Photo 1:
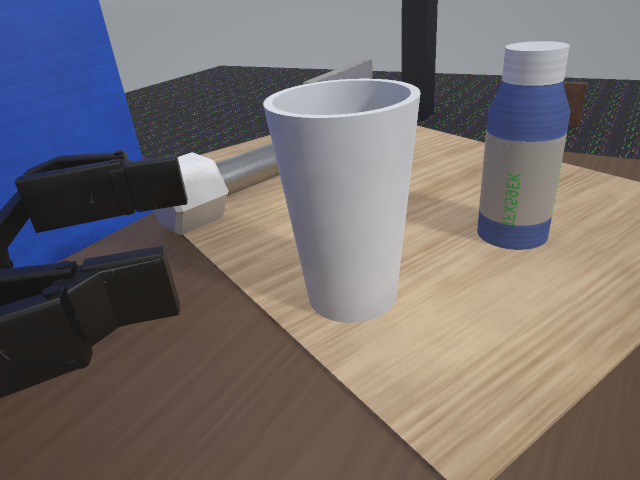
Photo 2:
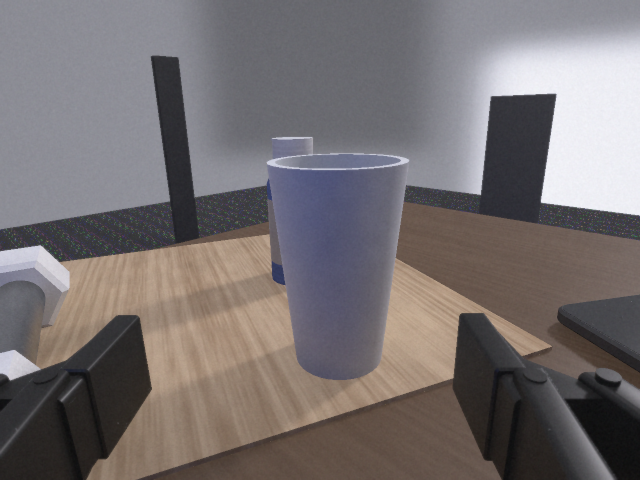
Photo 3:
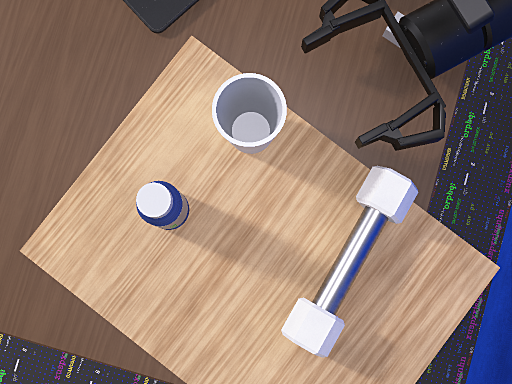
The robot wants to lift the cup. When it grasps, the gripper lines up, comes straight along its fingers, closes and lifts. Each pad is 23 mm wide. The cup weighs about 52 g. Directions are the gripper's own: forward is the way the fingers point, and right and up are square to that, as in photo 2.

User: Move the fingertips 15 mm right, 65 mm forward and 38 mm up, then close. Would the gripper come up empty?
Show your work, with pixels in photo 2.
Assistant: Open fingertips: (235, 189) and (453, 186)
Their height above the table: 87 mm
Way in: clear.
The fingers overlap it by 21 mm from their tips.
Width at the pads: 56 mm
Once gripped, the pads press on it about 20° from head-on.
Weight: about 52 g
Center of mass: (338, 266)
The pads can hold that.
Answer: No
